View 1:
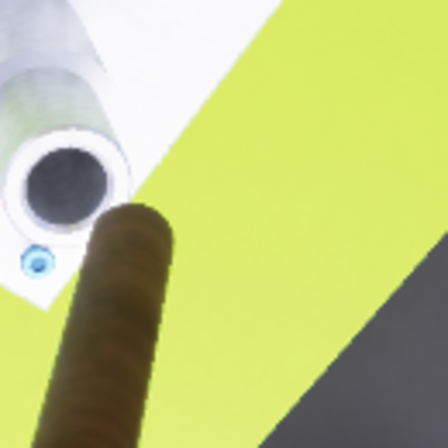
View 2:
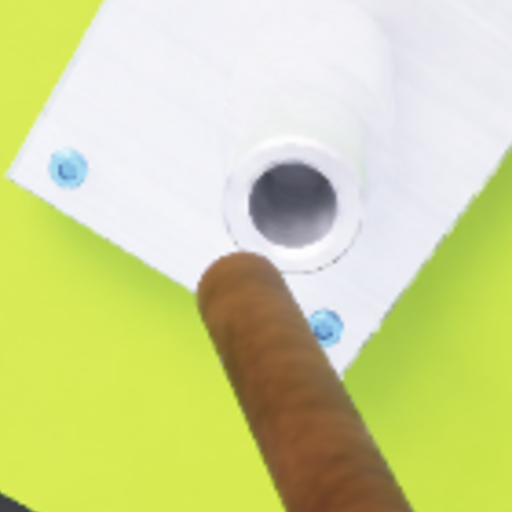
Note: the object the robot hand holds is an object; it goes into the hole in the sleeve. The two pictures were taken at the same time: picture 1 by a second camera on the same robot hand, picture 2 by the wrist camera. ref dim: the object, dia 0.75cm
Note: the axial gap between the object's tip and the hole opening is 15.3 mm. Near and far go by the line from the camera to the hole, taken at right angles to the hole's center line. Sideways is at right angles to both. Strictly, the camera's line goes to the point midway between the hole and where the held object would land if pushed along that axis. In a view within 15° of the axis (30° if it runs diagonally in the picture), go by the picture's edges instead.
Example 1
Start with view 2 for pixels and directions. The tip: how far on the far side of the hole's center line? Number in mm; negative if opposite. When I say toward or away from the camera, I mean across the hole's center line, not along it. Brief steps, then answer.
View 2: tip at (240, 294), hole at (292, 209)
View 1: tip at (131, 242), hole at (67, 189)
Let g be the gap along the axis, d the offset away from view 2's camera, and s the offset to the right in view 2
s ≈ -2.9 mm
In view 2 it looks 7.4 mm out along the axis: 0.36 g + 0.93 d + 0.02 s = 7.4
In view 1 it looks 6.3 mm out along the axis: 0.42 g - 0.75 d - 0.51 s = 6.3
Solving: g = 15.3 mm, d = 2.1 mm
=> +2.1
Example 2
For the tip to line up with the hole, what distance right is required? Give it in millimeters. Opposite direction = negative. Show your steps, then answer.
Tip at (240, 294), hole at (292, 209)
Gap along the axis ≈ 15.3 mm
Pushed straight in, it lands at (256, 224)
Its miss has a component of 33.0 px left
Scale that way ≈ 11.32 px/mm
Offset = 33.0 / 11.32 = 2.9 mm
=> +2.9
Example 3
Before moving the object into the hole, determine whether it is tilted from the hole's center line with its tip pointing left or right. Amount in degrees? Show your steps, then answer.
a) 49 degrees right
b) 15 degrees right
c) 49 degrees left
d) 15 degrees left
Tip at (240, 294)
30 mm back along its center line: (325, 465)
If it were straight, that would be at (200, 477)
The difference has a component of 119.5 px right
At about 14.87 px/mm, that's 119.5 / 14.87 = 8.0 mm
Its tail end leans asin(8.0 / 30) = 15° that way, so its tip points left
=> d
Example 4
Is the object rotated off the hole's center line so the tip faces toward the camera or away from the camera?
Away
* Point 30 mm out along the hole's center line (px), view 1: (123, 337)
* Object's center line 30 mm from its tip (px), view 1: (91, 419)
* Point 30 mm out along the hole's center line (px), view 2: (266, 358)
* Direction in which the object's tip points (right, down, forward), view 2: [-0.21, -0.54, 0.82]
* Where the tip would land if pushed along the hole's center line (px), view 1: (102, 174)
